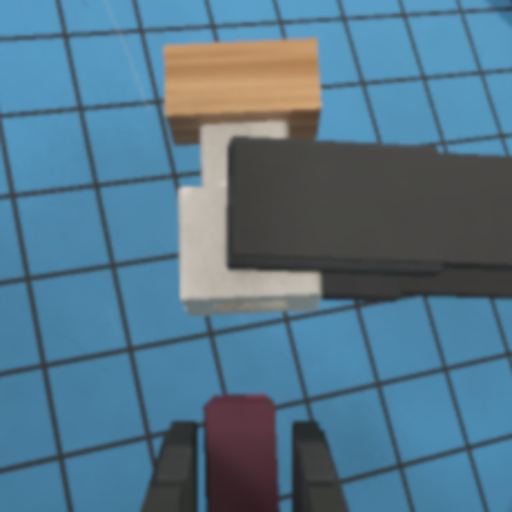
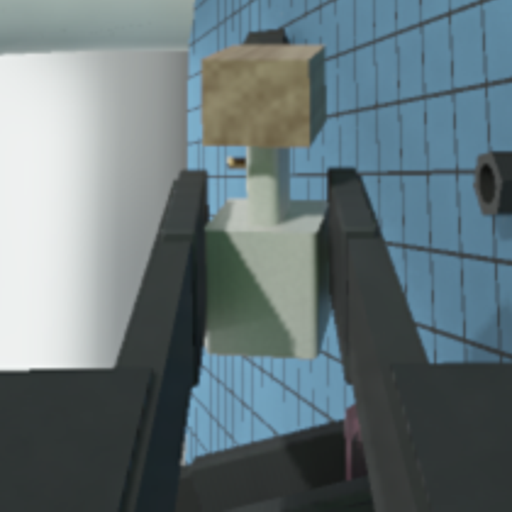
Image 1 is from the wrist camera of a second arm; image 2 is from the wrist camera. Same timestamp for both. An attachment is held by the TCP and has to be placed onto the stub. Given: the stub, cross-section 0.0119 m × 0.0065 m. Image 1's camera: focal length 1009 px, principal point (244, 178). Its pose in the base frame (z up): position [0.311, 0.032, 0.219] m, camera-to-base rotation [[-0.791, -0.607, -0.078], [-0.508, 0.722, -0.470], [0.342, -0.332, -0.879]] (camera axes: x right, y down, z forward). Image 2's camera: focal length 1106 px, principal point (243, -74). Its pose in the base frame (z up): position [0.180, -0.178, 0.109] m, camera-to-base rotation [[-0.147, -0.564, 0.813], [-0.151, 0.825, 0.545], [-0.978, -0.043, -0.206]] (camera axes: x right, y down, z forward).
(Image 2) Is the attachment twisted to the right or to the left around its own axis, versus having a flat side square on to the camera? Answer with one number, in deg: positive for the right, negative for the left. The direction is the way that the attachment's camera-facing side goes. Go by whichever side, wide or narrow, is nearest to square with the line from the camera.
-8

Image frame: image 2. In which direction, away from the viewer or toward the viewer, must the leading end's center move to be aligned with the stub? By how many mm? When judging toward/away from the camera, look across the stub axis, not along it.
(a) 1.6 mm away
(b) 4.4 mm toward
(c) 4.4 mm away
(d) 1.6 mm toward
a

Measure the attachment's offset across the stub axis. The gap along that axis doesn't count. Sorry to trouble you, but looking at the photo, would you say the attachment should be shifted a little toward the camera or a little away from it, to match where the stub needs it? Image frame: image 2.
away

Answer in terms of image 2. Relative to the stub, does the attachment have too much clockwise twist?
Yes.

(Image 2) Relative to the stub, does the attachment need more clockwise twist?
No.

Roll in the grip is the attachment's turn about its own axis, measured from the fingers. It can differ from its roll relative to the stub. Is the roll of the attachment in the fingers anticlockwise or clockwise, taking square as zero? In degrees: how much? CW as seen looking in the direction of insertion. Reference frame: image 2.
Clockwise, 9°
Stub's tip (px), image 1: (238, 394)
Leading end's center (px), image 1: (252, 305)
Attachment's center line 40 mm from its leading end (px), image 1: (242, 80)
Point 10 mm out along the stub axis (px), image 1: (236, 337)
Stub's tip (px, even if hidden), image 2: (368, 414)
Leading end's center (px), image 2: (271, 332)
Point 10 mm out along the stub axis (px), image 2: (366, 349)
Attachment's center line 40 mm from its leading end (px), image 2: (267, 76)
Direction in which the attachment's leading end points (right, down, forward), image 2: [0.01, 1.00, -0.03]
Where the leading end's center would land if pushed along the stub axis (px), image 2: (273, 417)
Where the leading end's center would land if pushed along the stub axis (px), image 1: (255, 387)

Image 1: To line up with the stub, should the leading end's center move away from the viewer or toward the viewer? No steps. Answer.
Away

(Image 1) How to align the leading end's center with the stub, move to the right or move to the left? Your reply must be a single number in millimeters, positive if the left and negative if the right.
2.9
